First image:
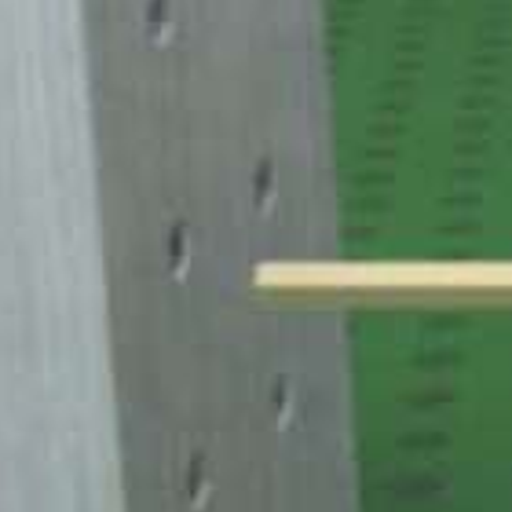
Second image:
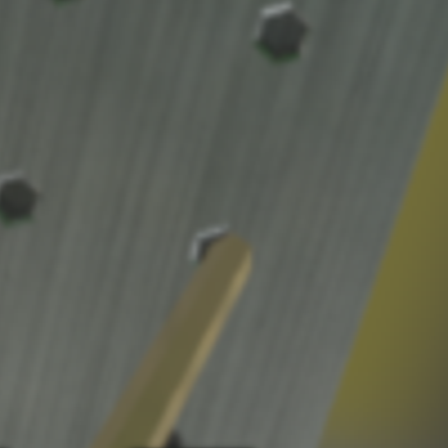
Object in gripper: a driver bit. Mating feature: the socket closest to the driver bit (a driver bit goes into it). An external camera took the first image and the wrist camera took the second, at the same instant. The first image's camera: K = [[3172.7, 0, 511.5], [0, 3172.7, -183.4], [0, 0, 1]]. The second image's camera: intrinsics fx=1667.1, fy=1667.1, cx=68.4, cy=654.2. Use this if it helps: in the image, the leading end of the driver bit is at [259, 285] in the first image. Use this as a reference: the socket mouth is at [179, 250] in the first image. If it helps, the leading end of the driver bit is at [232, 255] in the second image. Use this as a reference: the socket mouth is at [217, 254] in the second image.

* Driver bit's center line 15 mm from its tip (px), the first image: [444, 284]
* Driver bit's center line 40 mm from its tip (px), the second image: [144, 414]
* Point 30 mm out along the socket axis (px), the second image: [206, 375]
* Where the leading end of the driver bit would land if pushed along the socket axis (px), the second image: [233, 231]
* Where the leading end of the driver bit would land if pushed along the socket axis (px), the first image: [177, 282]
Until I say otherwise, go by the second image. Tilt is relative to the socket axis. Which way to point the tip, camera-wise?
Toward the camera.
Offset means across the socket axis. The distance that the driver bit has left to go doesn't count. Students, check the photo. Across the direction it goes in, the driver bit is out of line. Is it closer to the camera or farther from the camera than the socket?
Closer
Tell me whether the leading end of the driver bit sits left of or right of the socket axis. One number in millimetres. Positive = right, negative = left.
1.3
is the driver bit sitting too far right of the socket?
yes
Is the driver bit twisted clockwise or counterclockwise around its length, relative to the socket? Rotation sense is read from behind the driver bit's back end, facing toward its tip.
Counterclockwise
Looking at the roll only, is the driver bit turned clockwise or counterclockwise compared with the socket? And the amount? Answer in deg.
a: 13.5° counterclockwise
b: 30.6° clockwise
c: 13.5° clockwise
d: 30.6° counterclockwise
a
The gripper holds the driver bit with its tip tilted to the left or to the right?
The tip is tilted to the right.
